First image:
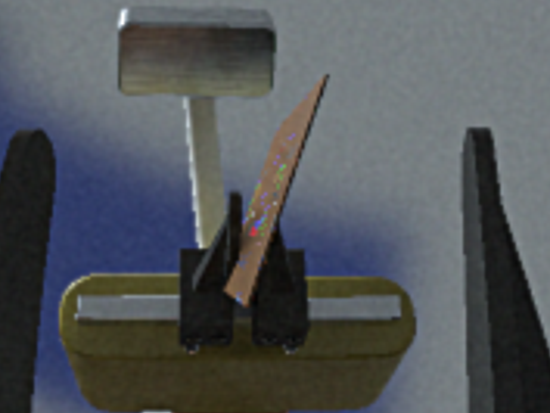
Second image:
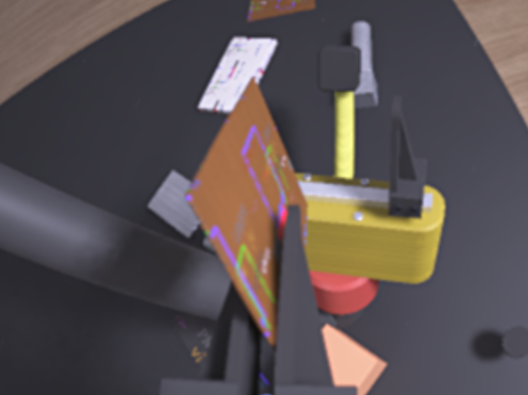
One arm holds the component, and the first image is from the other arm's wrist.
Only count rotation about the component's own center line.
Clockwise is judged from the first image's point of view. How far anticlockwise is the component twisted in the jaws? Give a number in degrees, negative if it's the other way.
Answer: -19
